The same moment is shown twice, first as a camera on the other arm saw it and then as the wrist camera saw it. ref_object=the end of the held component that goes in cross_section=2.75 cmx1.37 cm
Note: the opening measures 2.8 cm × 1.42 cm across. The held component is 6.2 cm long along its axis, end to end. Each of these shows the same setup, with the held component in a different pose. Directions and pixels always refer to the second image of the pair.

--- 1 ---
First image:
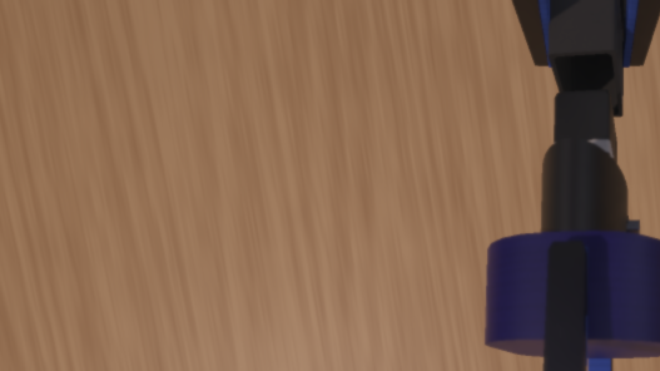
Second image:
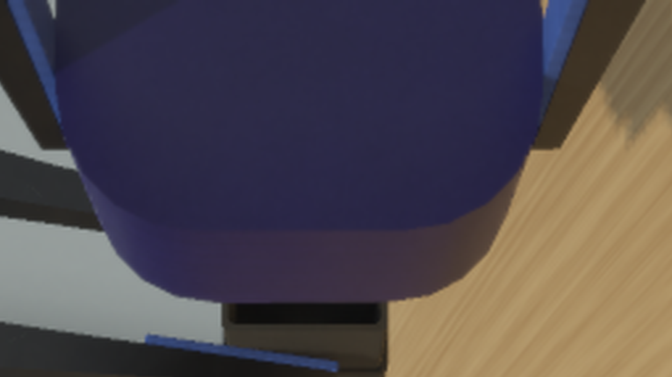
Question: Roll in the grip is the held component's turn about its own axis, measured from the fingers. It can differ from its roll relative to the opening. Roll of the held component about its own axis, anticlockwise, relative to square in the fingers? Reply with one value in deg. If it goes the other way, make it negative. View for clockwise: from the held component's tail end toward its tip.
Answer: 0.0
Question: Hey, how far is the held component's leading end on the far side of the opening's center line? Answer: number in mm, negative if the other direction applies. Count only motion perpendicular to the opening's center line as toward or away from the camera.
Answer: 0
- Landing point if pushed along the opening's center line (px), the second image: (304, 285)

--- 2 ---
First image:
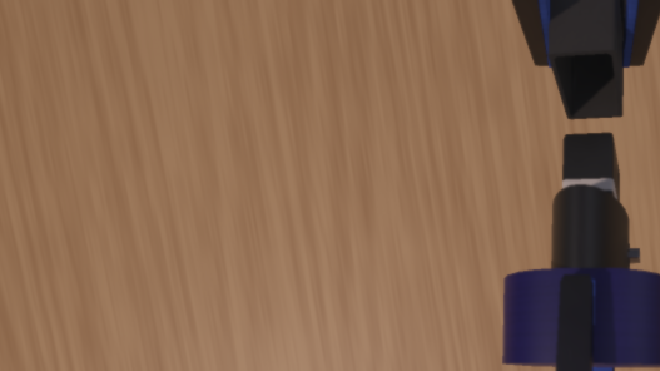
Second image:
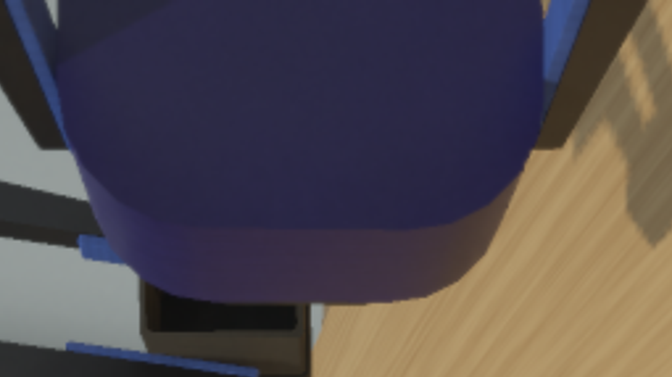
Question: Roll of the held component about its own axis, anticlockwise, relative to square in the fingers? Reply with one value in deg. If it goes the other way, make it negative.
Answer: 0.0
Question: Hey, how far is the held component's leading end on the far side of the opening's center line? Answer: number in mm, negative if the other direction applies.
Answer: -2
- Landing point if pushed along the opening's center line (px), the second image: (296, 294)

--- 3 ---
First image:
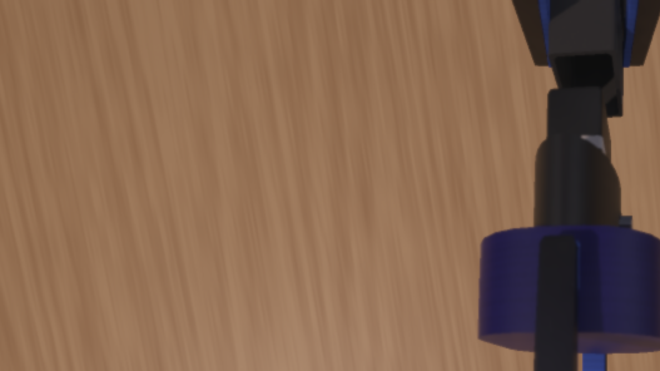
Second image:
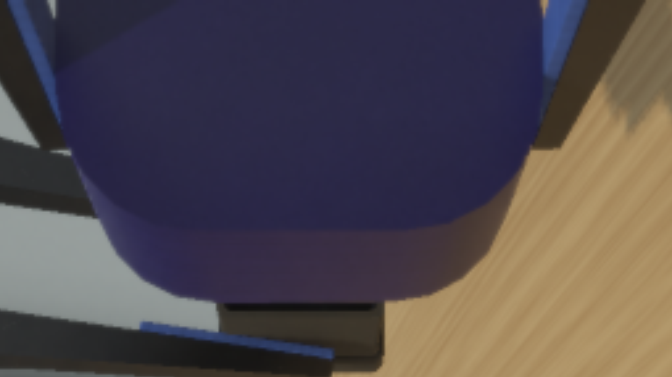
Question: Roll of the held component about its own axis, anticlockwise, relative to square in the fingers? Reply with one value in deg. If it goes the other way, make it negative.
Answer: 0.0
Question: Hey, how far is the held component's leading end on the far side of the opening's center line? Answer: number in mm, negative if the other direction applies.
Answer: -2
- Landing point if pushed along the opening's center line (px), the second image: (304, 282)
